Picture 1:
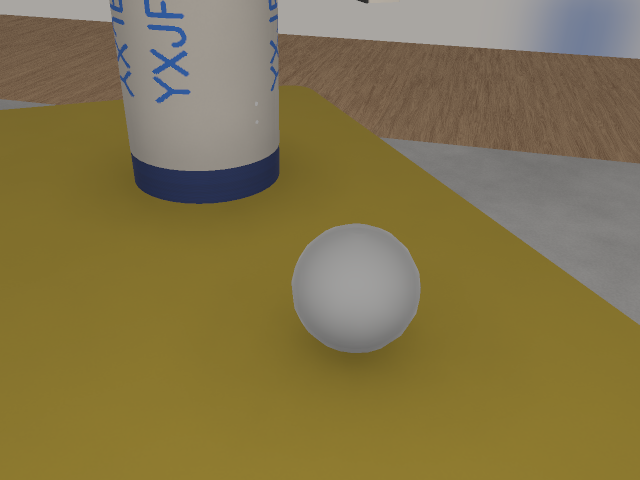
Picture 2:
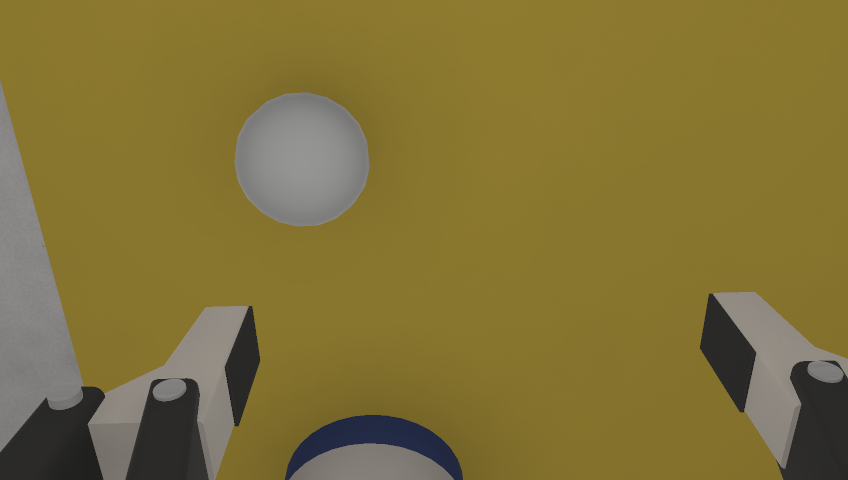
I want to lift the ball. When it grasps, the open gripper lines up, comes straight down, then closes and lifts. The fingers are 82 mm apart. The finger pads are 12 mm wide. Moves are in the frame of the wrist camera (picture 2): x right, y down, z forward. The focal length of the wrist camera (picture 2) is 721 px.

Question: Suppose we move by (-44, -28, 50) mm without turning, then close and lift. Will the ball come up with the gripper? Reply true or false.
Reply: false

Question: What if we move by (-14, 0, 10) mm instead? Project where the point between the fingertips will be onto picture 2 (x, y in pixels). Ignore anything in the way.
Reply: (404, 321)

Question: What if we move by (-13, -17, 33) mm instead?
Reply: (413, 237)

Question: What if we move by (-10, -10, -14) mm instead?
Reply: (427, 278)

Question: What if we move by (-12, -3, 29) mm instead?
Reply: (414, 296)

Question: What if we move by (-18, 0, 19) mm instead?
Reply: (388, 316)

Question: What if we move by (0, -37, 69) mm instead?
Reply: (460, 164)
